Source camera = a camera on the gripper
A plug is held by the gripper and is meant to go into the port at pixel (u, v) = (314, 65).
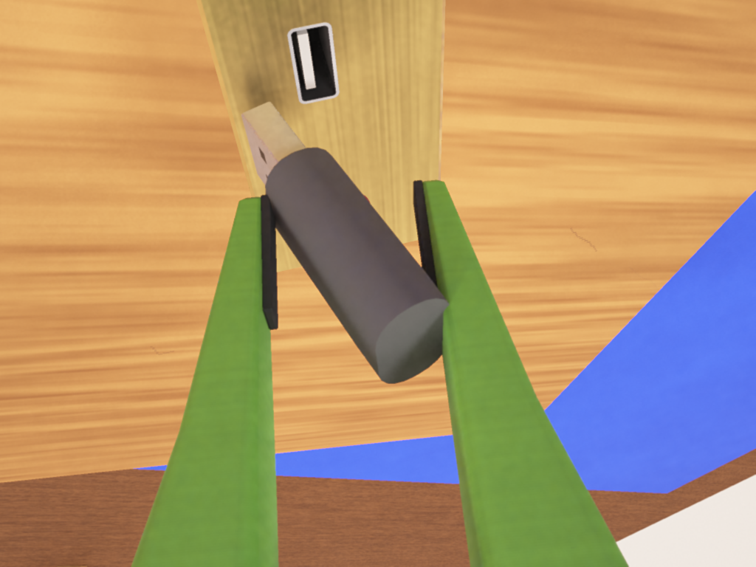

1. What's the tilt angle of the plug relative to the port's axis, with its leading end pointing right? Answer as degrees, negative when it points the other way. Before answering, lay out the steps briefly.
Leading end at (263, 138)
30 mm back along its center line: (368, 280)
If it were straight, that would be at (303, 314)
The difference has a component of 71.5 px right
At about 8.2 px/mm, that's 71.5 / 8.2 = 8.7 mm
Its tail end leans asin(8.7 / 30) = 17° that way, so its leading end points left
So: -17
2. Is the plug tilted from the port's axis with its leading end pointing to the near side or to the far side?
far side
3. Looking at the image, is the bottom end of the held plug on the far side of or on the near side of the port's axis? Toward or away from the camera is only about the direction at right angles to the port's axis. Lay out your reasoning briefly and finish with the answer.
Leading end at (263, 138), port at (314, 65)
Gap along the axis ≈ 3.5 mm
Pushed straight in, it lands at (259, 121)
Its miss has a component of 41.3 px to the far side
Scale that way ≈ 5.33 px/mm
Offset = 41.3 / 5.33 = 7.7 mm
So: far side
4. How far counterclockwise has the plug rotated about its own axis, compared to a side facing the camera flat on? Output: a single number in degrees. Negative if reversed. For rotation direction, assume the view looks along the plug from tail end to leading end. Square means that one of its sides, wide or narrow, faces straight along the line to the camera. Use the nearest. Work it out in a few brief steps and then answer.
Across its leading end, its midline runs from (248, 145) to (277, 132)
Square to the camera, that would run from (250, 148) to (275, 129)
So it's rolled about 17° clockwise
So: -17
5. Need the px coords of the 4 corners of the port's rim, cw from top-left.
(290, 32), (327, 24), (336, 94), (302, 102)
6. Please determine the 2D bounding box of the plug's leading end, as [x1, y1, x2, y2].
[240, 99, 284, 174]
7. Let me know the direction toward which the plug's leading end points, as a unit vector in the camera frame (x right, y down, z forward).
[-0.50, -0.67, 0.54]
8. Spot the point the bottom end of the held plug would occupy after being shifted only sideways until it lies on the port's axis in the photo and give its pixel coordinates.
(319, 82)
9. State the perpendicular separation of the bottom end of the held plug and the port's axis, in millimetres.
12.2 mm
